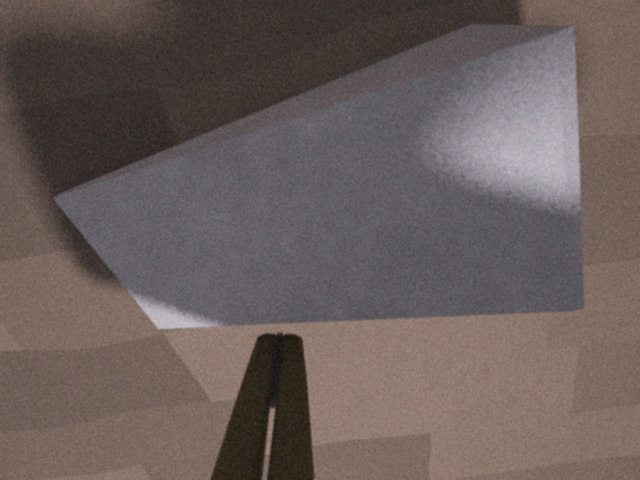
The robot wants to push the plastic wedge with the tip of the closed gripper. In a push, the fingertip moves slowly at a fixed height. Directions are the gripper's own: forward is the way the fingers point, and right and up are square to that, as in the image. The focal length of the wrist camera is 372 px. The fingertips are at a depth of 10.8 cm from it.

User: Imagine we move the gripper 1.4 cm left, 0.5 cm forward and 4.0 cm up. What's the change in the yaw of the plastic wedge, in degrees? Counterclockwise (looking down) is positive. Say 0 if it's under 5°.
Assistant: -33
